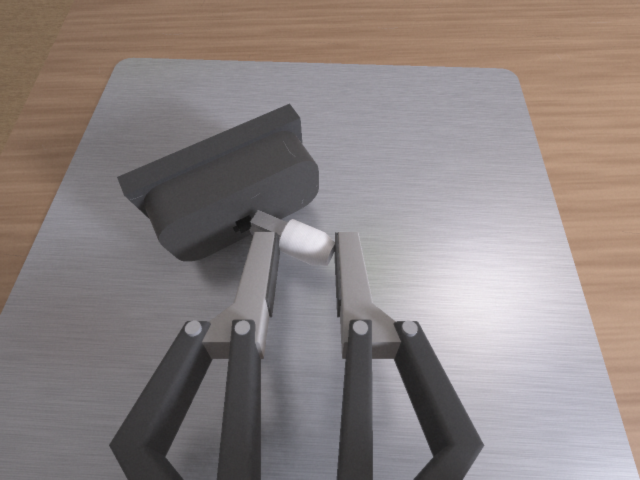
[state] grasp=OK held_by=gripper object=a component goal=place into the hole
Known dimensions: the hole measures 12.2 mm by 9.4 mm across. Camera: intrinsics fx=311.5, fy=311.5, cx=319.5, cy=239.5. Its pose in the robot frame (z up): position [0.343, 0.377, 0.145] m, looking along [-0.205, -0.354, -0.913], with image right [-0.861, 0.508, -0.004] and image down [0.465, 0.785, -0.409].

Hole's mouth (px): (245, 224)
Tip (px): (256, 222)
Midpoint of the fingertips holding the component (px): (306, 242)
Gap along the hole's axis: 4.7 mm
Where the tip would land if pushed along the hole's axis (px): (251, 214)
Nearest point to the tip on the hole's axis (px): (249, 232)
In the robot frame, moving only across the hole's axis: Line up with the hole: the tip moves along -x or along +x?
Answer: +x
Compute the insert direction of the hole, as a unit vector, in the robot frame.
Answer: [0.00, -1.00, 0.00]
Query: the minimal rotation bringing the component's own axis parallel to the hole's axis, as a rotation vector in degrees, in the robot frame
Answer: [-1, 0, -34]
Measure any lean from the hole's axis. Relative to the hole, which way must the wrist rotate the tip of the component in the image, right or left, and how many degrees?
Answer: Right, 34 degrees
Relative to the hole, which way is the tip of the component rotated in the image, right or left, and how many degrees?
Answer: Left, 34 degrees
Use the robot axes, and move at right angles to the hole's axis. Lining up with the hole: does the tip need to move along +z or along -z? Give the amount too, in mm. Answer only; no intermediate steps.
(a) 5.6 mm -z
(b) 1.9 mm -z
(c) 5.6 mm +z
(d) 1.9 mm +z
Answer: a
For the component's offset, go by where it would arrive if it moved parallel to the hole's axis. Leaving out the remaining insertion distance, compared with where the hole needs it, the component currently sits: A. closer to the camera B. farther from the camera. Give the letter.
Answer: A
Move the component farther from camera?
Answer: Yes
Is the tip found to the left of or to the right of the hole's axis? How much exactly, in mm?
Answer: 4.8 mm right
